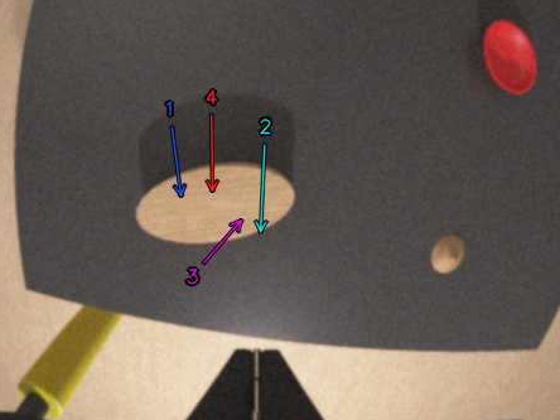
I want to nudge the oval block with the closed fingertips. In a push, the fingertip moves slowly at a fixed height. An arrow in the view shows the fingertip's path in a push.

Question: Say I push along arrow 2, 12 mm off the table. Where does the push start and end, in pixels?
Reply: From [264, 144] to [260, 231]

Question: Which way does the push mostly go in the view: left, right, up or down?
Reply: down

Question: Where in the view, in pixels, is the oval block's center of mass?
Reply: [214, 202]

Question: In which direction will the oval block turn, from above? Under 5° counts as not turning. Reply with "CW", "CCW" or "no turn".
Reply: CW
